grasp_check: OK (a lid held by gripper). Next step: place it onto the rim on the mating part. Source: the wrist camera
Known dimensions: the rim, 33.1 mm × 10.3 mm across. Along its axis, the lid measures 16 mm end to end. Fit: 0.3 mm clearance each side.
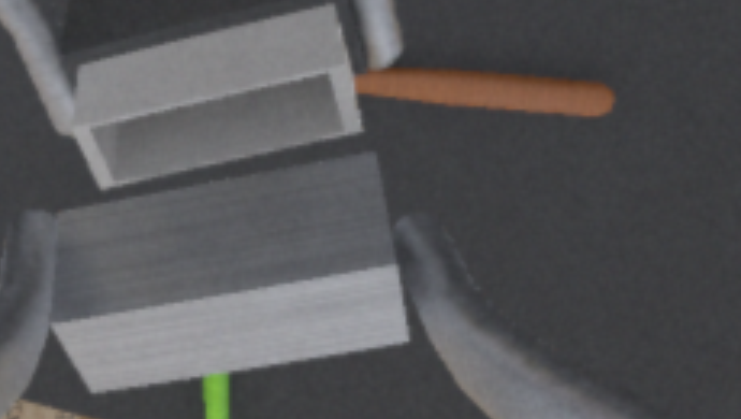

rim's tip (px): (217, 129)
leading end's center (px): (226, 220)
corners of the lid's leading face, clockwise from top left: (56, 210), (375, 149), (389, 230), (94, 283)
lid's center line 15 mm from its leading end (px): (233, 325)
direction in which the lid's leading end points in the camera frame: [0.01, -0.78, 0.63]
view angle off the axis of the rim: 40 degrees
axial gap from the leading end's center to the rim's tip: 7.9 mm
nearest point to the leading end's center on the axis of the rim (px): (218, 174)
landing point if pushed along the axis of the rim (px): (225, 175)
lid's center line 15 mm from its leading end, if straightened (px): (229, 316)
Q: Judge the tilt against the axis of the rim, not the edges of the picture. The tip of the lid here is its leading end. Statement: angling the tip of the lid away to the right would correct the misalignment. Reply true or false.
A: true
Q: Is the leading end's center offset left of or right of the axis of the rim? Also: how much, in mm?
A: right, 0.8 mm
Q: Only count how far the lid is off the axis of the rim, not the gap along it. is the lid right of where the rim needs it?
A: yes
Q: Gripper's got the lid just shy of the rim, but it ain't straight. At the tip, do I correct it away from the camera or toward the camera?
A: Away
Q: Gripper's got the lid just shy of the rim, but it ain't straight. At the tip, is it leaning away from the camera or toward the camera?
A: Toward
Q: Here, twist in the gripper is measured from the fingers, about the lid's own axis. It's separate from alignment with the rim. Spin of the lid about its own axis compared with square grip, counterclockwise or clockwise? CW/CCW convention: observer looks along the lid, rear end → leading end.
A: counterclockwise
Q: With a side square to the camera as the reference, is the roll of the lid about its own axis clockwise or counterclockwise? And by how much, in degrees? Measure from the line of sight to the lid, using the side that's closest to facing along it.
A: counterclockwise, 10 degrees
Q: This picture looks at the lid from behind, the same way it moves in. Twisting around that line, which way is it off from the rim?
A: Clockwise.
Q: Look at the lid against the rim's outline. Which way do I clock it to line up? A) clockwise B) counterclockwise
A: B
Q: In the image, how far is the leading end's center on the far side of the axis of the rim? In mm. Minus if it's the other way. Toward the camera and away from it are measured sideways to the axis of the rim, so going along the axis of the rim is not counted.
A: 7.4
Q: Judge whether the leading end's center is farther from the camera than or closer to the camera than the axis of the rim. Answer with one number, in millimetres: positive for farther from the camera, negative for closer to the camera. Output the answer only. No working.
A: 7.4
